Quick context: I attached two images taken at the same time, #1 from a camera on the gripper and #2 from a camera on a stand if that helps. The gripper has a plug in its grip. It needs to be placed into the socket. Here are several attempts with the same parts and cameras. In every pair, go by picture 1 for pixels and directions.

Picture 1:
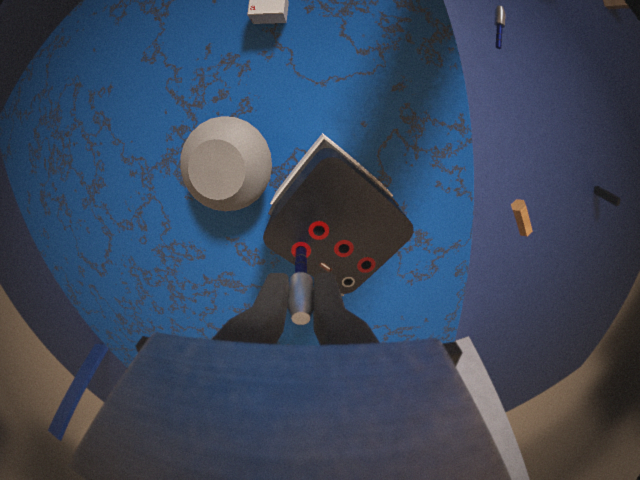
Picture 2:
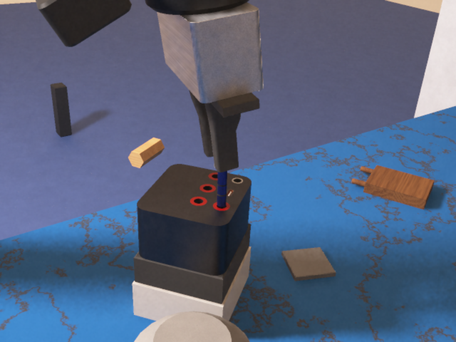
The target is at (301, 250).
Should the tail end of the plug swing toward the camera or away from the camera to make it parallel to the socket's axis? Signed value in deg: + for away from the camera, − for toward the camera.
0
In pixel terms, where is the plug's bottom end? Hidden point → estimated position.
(301, 250)
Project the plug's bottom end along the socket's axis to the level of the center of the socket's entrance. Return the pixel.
(301, 250)
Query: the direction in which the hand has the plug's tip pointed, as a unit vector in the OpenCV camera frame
[-0.04, -0.50, 0.87]

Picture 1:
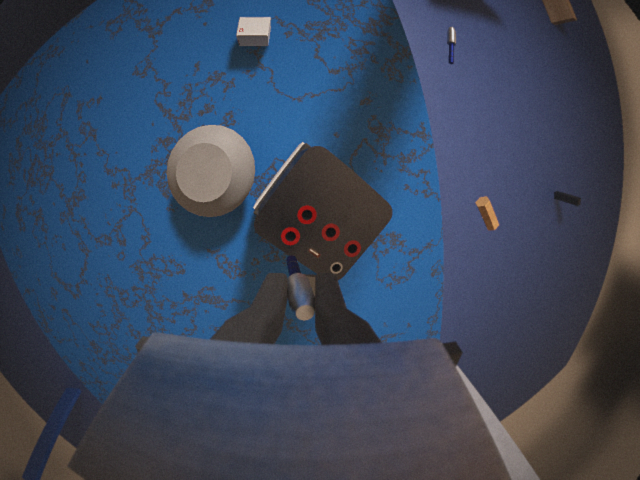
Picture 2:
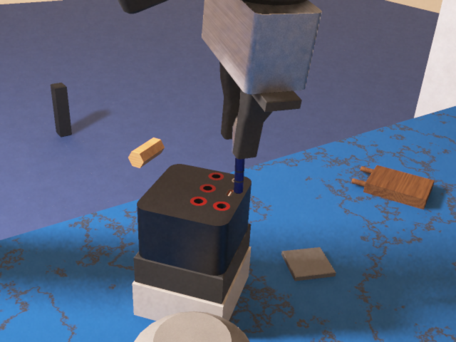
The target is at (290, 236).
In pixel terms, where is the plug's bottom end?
(291, 259)
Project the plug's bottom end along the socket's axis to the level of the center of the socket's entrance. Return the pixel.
(290, 253)
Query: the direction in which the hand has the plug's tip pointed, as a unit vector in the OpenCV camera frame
[-0.18, -0.35, 0.92]

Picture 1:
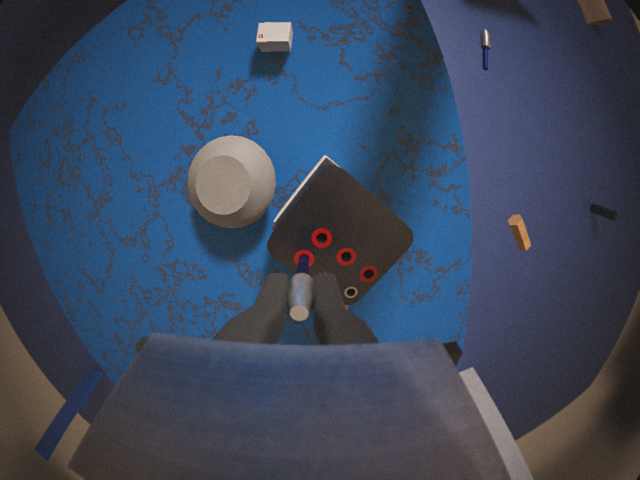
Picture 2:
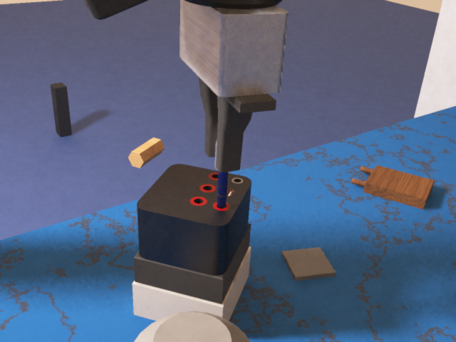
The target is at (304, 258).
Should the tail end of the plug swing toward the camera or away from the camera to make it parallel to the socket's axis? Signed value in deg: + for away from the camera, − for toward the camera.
0
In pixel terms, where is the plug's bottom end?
(304, 259)
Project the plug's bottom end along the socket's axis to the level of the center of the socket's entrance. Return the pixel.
(304, 258)
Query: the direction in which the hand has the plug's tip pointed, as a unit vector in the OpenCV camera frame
[0.00, -0.36, 0.93]

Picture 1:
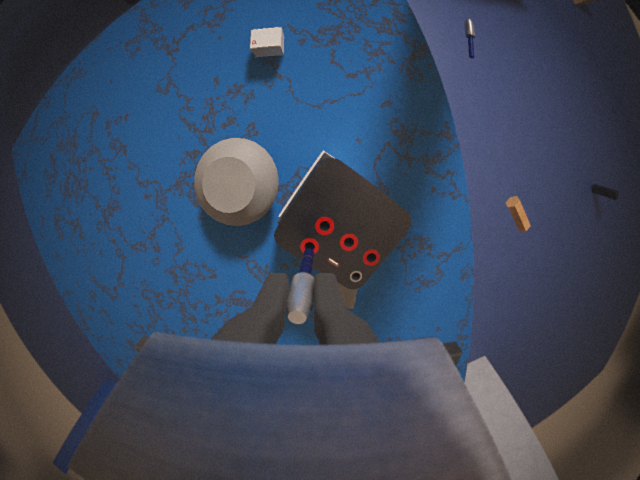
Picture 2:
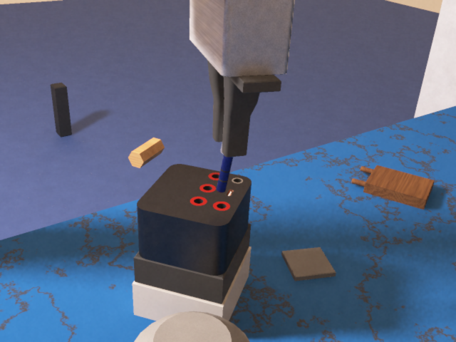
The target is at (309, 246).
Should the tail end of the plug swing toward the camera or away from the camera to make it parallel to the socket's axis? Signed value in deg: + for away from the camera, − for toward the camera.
-7
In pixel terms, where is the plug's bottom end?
(309, 252)
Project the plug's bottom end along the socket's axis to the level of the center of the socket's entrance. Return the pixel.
(309, 245)
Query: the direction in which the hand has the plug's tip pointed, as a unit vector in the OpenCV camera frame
[0.07, -0.47, 0.88]

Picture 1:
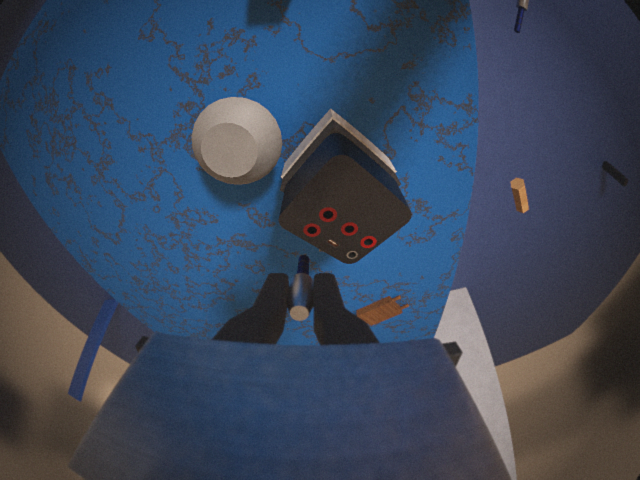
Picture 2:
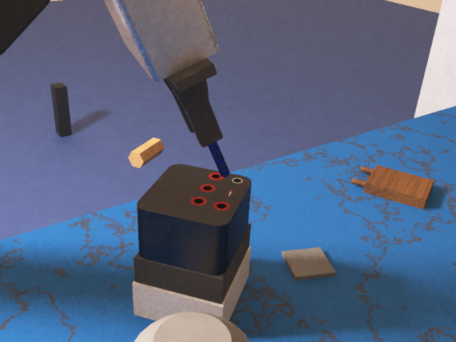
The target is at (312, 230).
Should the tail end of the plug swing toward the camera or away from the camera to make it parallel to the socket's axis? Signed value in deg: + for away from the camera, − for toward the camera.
23
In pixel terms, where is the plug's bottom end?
(304, 259)
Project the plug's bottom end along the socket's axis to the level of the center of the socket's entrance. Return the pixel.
(305, 230)
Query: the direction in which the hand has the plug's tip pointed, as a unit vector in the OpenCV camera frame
[0.00, -0.36, 0.93]

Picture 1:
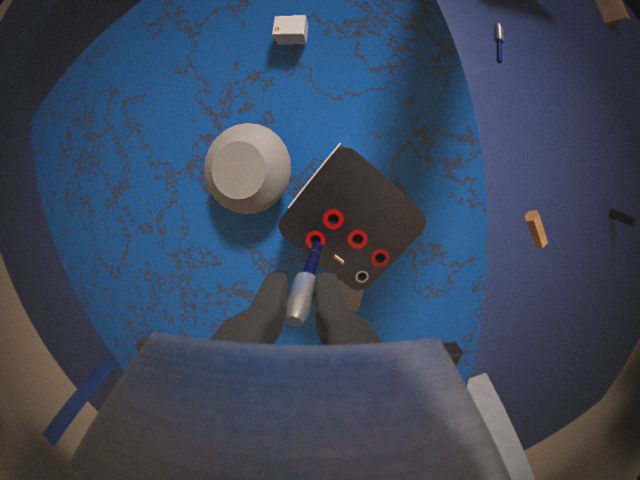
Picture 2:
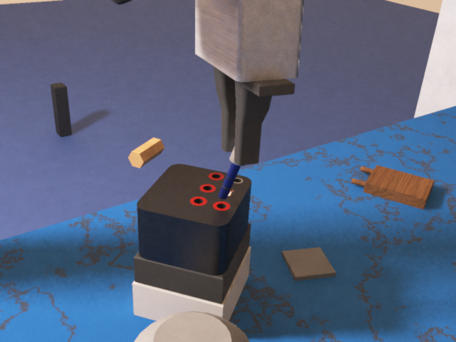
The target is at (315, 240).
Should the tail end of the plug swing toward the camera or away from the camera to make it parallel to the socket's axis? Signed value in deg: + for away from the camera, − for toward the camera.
-17
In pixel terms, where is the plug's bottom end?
(317, 244)
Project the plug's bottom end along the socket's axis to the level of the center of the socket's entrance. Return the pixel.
(318, 241)
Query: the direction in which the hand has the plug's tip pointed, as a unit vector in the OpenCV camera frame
[0.19, -0.60, 0.78]
